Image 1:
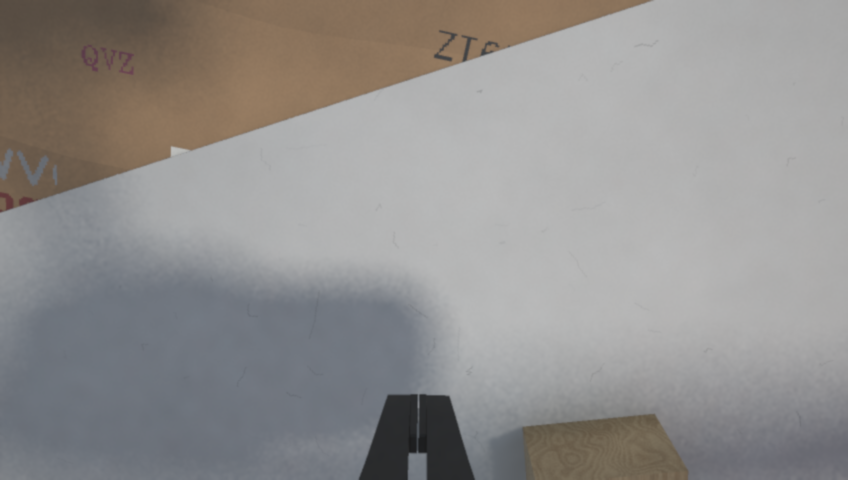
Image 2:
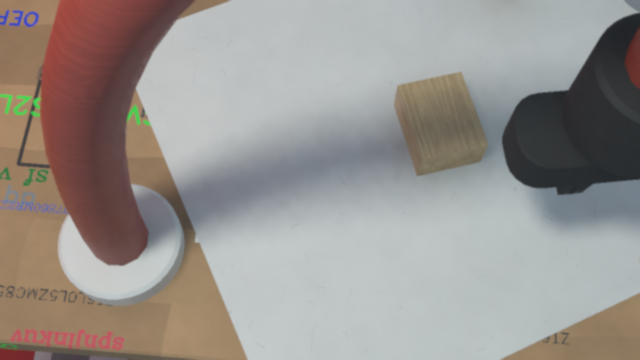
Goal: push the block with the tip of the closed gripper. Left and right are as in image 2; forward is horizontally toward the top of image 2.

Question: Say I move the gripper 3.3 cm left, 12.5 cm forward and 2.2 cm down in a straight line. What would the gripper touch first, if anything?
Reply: Nothing
